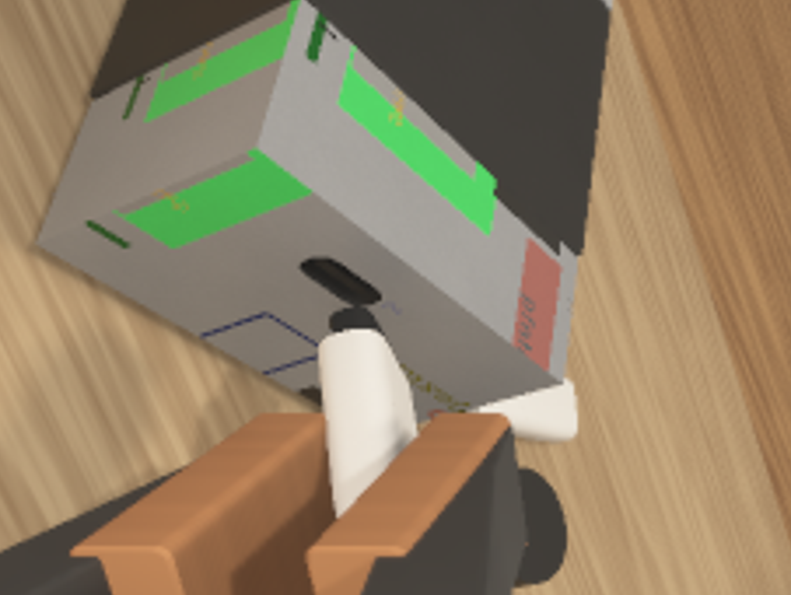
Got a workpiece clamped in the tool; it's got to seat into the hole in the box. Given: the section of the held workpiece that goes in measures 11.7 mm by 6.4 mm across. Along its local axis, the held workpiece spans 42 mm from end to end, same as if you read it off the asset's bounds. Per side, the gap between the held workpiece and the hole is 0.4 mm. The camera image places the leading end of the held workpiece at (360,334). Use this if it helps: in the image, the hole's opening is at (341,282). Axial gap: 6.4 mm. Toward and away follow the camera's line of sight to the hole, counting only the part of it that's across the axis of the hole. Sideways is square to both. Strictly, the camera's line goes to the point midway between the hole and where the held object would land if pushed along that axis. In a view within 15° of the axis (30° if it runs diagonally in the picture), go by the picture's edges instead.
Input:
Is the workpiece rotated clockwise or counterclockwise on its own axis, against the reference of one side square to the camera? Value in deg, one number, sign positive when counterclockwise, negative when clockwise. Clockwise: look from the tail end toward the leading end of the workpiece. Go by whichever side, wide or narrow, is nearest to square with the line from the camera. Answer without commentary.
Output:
15
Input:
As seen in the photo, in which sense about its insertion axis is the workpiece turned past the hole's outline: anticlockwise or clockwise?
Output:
clockwise
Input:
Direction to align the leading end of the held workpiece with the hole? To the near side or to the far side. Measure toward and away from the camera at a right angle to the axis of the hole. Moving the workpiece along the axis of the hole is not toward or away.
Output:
Near side
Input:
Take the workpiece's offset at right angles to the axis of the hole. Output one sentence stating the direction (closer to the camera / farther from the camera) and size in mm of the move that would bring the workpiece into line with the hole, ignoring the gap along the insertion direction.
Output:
Move it 3.0 mm closer to the camera.
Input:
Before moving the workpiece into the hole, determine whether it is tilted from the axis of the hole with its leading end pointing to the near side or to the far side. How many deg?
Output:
18° to the far side
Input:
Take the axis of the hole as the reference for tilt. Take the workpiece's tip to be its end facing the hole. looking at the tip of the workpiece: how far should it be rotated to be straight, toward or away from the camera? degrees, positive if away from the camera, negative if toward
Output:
-18°
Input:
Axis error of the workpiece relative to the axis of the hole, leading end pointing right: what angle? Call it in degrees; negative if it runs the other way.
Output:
-12
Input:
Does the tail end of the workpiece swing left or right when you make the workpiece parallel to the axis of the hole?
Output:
Left
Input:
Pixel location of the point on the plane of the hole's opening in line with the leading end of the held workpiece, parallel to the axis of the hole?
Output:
(368,300)
